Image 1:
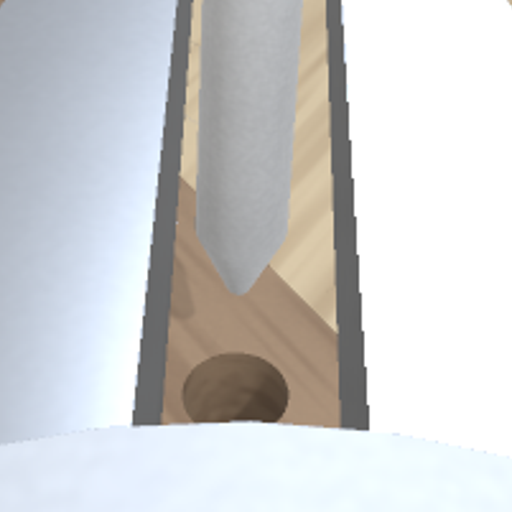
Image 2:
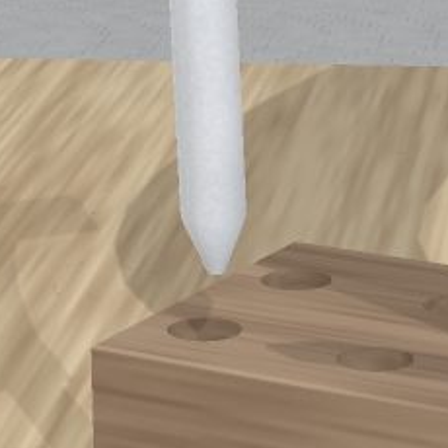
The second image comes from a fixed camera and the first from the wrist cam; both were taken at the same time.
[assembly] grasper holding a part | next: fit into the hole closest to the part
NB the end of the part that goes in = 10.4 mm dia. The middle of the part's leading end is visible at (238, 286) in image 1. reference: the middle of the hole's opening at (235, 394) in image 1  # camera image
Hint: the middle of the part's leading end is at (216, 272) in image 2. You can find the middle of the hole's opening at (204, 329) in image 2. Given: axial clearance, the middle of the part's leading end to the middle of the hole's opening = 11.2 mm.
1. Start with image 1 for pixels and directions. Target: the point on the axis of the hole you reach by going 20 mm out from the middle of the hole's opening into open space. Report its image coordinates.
(237, 263)
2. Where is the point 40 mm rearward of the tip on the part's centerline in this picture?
(252, 7)
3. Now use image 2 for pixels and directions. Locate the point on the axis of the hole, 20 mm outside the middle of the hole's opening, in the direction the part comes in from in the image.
(203, 210)
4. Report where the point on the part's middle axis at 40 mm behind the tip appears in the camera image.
(204, 24)
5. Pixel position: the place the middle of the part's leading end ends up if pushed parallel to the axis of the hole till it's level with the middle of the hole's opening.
(217, 339)
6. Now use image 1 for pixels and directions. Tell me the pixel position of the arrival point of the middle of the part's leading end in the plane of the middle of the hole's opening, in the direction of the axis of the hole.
(237, 356)
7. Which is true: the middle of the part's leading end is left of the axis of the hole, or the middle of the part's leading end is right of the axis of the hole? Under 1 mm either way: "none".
none
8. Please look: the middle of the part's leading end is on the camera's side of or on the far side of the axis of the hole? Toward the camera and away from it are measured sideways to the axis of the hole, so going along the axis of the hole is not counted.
far side
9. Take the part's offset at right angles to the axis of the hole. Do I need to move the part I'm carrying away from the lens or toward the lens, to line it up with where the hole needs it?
I need to move it toward the lens.
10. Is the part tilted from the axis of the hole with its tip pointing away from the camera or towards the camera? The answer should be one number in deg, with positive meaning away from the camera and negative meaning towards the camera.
2
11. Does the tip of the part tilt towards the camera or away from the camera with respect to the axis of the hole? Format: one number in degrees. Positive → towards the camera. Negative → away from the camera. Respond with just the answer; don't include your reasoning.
-2
